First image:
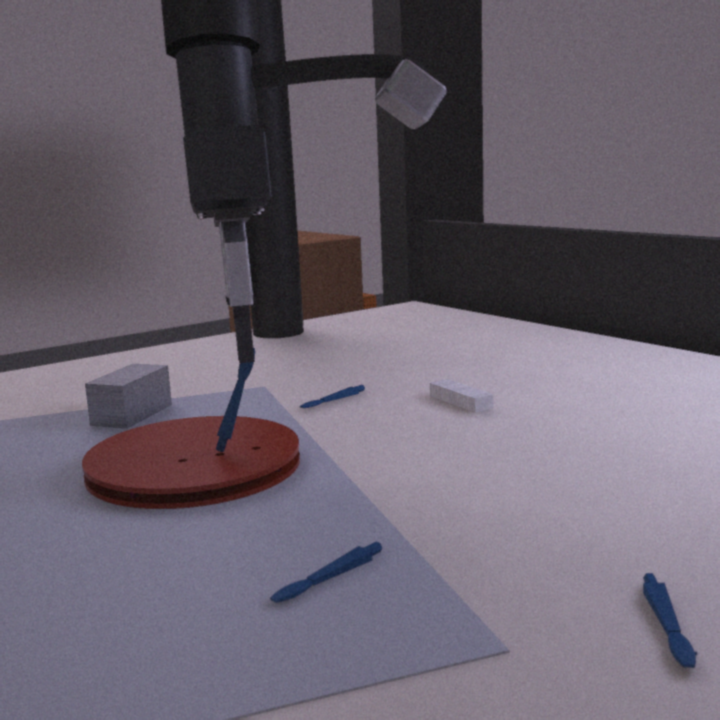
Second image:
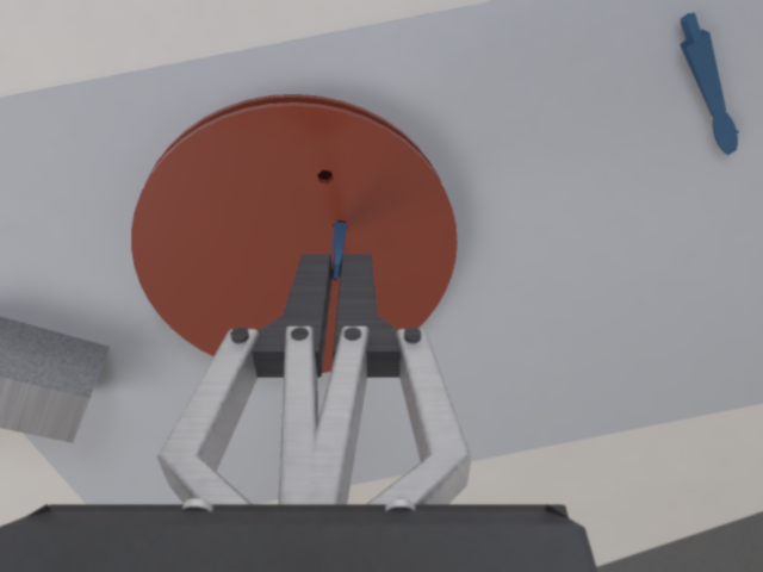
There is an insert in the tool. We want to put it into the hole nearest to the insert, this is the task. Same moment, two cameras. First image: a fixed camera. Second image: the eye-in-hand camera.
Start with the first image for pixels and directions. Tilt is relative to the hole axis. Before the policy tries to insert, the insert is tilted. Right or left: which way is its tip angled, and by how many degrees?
Left, 21 degrees

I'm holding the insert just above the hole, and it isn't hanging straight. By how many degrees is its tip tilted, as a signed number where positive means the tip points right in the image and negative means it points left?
-21°

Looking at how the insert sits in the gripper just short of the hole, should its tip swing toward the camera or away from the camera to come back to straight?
Its tip should swing 3° away from the camera.

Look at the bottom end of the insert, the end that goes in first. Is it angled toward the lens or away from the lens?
toward

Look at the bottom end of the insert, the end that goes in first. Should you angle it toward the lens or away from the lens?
away
